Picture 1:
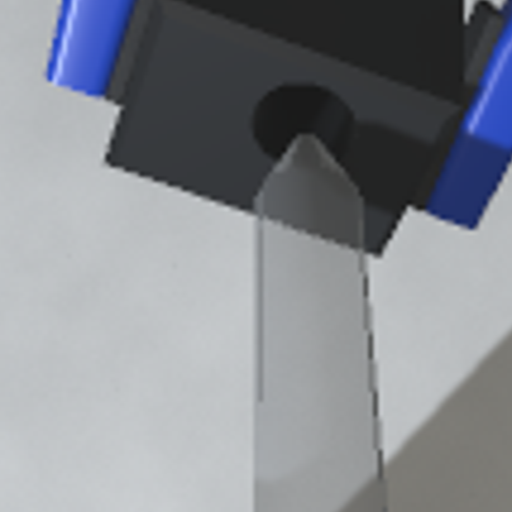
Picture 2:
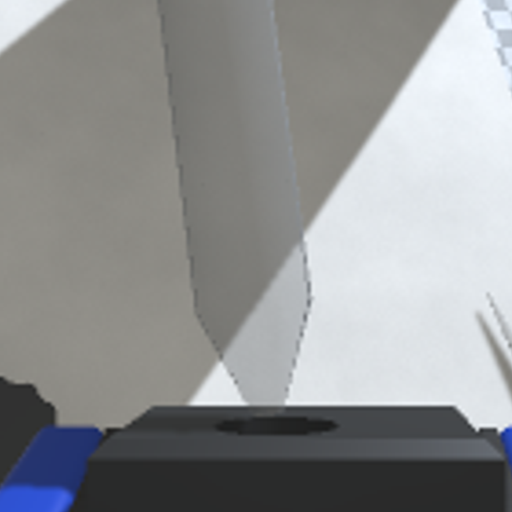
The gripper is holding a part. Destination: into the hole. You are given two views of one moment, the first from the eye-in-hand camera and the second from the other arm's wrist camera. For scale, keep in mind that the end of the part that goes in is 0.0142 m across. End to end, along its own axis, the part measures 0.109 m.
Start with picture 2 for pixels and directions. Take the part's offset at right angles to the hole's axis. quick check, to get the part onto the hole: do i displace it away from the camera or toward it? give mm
toward the camera, 1.8 mm

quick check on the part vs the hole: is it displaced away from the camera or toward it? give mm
away from the camera, 1.8 mm

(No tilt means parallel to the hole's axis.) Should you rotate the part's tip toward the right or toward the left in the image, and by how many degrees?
Toward the left, 8°

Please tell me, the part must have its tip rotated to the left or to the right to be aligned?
To the left.

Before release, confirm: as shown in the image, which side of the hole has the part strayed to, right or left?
Left

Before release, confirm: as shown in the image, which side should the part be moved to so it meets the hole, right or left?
Right

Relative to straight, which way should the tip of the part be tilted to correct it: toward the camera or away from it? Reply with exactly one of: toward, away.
away
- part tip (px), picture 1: [306, 143]
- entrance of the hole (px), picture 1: [303, 127]
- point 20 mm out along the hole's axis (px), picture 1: [288, 216]
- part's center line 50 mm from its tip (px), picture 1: [317, 424]
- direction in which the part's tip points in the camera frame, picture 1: [-0.05, -0.71, 0.70]
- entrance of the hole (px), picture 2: [276, 425]
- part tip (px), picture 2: [267, 413]
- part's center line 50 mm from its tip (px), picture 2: [216, 11]
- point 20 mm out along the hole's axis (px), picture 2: [277, 255]
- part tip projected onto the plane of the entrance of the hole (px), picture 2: [267, 423]
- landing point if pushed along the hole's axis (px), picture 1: [306, 139]
